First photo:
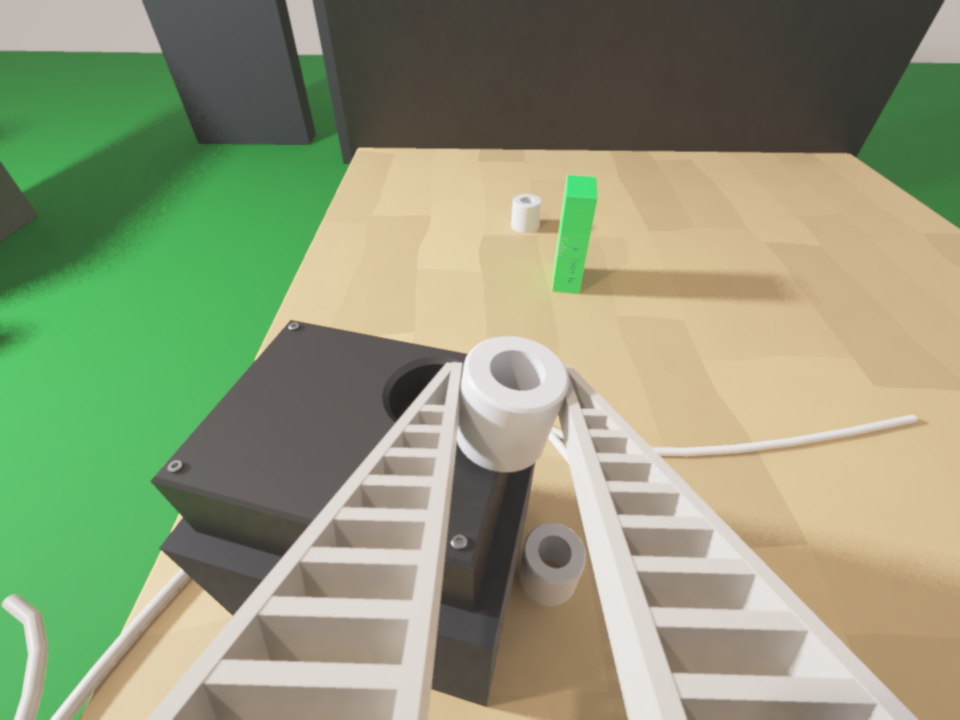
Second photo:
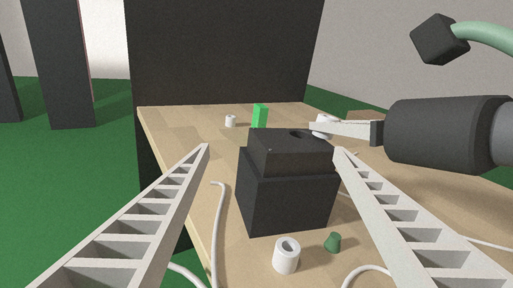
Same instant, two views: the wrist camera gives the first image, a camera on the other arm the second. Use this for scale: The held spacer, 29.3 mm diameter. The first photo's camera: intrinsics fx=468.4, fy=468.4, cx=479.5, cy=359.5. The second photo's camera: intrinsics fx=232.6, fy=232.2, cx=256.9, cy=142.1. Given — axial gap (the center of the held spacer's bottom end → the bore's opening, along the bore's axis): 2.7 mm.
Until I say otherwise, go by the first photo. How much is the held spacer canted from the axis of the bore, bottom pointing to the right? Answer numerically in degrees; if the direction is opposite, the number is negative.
-7
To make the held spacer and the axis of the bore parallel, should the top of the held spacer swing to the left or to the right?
Left
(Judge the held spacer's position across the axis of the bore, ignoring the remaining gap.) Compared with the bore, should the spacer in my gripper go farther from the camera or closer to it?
It should go farther from the camera.
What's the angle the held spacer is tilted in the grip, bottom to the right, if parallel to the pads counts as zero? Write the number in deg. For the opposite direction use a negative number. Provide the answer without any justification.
-7
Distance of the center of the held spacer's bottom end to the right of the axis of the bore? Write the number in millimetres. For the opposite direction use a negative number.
22.2
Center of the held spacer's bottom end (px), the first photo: (500, 432)
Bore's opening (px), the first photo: (433, 392)
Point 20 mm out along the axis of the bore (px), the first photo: (430, 350)
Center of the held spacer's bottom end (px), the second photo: (321, 135)
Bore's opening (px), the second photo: (300, 133)
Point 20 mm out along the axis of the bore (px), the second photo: (303, 120)
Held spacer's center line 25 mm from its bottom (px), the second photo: (327, 119)
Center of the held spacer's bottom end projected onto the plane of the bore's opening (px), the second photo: (321, 137)
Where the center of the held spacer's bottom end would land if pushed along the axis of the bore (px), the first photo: (500, 437)
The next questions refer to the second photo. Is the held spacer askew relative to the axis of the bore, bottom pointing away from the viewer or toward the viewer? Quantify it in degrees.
Toward, 5 degrees
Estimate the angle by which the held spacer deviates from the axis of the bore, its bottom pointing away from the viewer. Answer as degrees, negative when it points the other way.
-5
